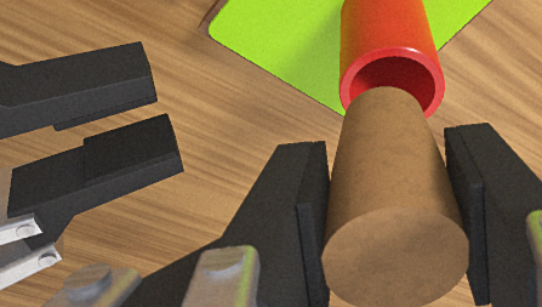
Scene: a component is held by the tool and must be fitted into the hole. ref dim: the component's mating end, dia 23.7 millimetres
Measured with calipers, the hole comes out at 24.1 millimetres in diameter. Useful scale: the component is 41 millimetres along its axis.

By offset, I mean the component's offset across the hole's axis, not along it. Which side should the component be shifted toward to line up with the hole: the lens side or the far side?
the far side

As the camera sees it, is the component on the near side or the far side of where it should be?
the near side

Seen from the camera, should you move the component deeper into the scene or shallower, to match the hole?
Deeper

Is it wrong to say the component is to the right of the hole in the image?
Yes

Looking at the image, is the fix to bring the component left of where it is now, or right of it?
The fix is to bring it right.

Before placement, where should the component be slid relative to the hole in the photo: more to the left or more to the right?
It should be slid more to the right.

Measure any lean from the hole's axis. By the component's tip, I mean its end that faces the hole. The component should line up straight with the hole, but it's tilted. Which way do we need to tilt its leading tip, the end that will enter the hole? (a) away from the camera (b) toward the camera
b

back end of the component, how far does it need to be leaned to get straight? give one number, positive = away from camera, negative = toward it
+6.3°

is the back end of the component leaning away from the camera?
no
